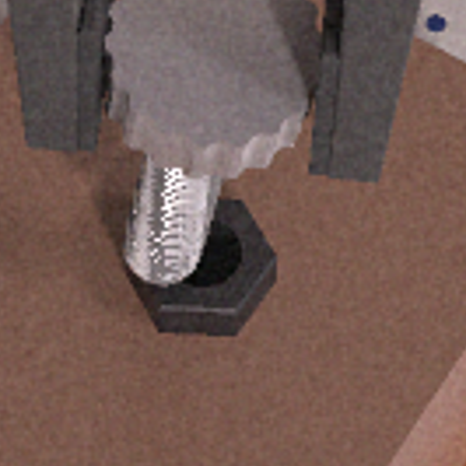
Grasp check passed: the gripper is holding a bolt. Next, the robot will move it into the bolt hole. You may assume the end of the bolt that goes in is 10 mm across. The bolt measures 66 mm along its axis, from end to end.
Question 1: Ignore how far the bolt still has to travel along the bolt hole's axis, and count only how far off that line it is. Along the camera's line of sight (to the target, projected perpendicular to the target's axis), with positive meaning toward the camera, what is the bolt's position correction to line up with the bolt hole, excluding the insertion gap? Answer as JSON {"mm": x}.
{"mm": -3.8}
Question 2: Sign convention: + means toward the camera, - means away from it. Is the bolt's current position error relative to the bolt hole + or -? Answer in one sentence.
The error is +.
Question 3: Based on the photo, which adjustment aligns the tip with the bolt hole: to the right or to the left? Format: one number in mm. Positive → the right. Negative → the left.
5.1
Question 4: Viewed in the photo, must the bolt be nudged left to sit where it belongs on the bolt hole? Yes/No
No
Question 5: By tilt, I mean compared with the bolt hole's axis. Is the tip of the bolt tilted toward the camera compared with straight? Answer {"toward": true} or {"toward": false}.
{"toward": false}
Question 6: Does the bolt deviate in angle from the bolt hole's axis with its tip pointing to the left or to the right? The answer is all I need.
left
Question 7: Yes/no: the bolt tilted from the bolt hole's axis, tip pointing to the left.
yes
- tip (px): [161, 249]
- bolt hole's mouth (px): [201, 251]
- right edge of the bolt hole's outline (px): [242, 253]
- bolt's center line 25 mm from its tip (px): [180, 178]
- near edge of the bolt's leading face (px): [159, 285]
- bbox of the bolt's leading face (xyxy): [124, 213, 199, 285]
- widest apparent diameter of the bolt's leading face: 76 px
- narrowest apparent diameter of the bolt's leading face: 72 px
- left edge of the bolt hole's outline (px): [161, 250]
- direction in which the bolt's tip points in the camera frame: [-0.11, 0.49, 0.86]
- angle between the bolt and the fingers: 13°
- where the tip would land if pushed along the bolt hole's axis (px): [160, 275]
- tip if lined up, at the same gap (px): [203, 225]
